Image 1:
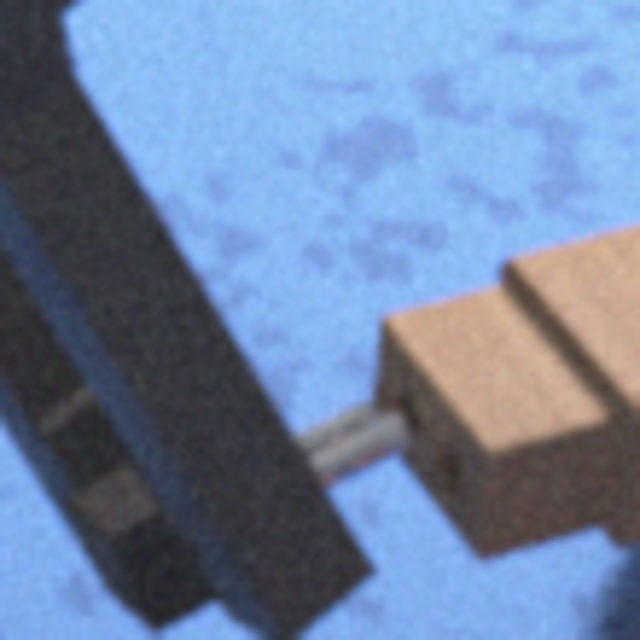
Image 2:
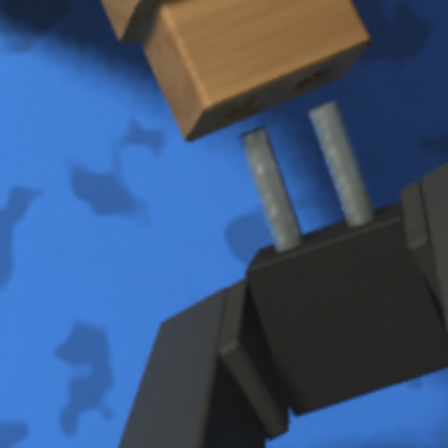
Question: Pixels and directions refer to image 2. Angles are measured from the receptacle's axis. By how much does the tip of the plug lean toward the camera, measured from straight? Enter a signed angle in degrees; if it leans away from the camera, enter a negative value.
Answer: 15.0°
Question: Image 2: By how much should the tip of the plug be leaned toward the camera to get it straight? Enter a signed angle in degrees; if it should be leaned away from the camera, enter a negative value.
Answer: -15.0°
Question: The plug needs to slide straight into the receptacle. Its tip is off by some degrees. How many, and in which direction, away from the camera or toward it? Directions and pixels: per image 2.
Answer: 15.0 degrees, toward the camera.
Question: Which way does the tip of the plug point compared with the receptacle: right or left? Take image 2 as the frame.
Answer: Right
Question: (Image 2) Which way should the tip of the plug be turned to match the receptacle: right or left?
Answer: Left
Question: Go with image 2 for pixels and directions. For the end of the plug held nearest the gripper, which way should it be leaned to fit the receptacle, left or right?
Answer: right
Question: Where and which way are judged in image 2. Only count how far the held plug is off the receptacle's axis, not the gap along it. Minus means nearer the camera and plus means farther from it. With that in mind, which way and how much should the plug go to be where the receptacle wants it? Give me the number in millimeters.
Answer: +2.1 mm
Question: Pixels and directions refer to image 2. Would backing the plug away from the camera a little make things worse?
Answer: No
